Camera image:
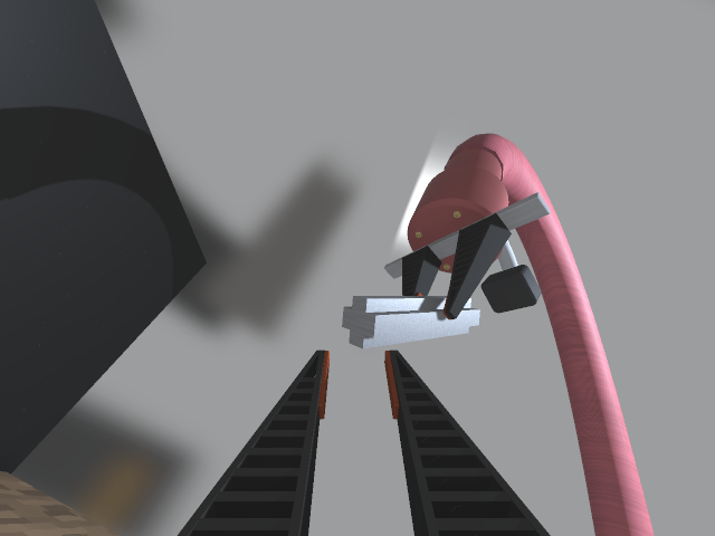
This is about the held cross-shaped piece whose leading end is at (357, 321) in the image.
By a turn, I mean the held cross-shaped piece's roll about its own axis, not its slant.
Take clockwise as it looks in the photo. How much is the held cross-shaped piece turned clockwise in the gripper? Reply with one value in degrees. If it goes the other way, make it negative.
23
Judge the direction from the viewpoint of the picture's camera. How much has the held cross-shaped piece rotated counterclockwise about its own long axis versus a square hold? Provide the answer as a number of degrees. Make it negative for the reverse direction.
-23
